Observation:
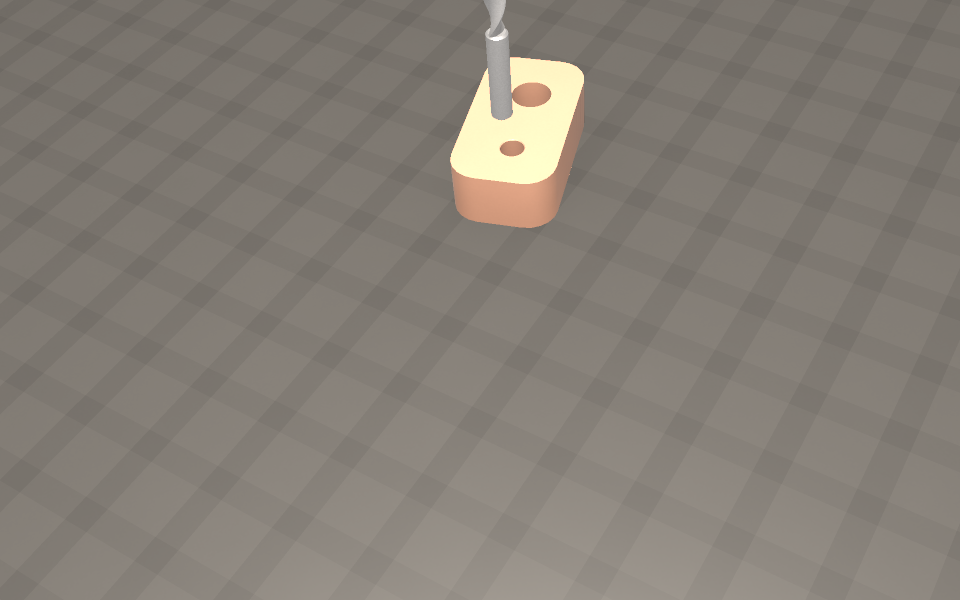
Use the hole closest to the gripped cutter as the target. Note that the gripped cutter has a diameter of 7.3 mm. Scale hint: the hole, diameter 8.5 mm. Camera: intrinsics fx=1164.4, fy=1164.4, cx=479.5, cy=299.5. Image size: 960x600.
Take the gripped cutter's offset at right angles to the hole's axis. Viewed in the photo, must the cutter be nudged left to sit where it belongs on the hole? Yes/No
No
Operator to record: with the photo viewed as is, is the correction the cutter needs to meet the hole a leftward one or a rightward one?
Rightward
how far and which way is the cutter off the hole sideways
3 mm left
